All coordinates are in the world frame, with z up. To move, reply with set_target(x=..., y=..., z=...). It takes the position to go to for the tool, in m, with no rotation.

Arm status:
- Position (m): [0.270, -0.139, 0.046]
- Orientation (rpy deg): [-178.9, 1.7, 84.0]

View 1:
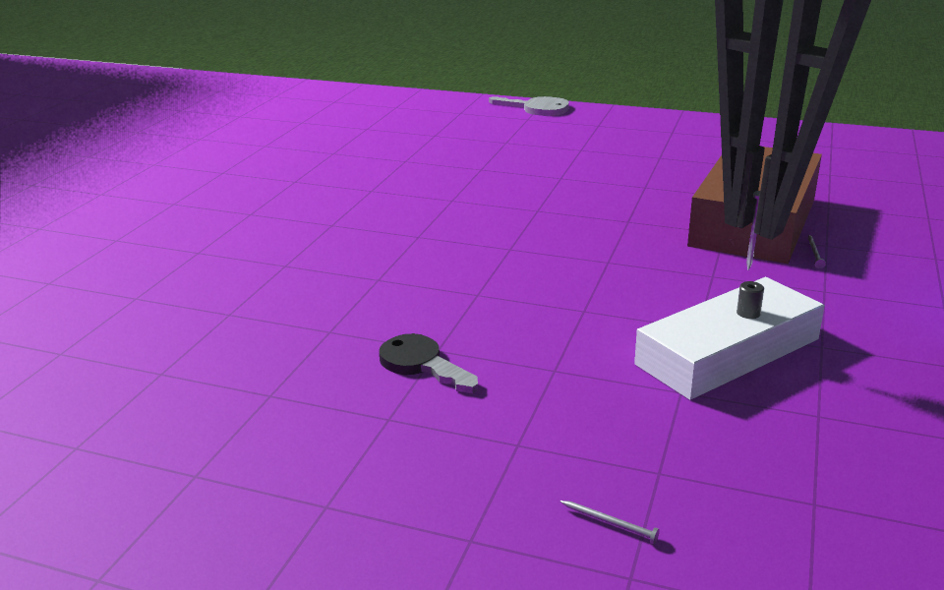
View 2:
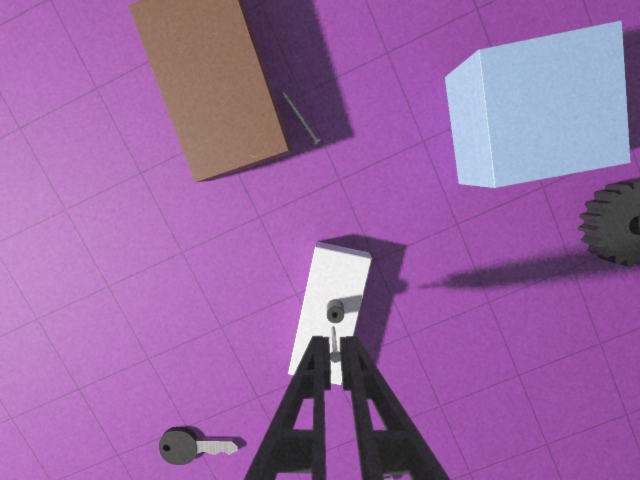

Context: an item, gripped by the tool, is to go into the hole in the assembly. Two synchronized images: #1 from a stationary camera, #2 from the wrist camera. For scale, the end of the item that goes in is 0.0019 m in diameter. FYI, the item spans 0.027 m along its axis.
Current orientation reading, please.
[-178.9, 1.7, 84.0]
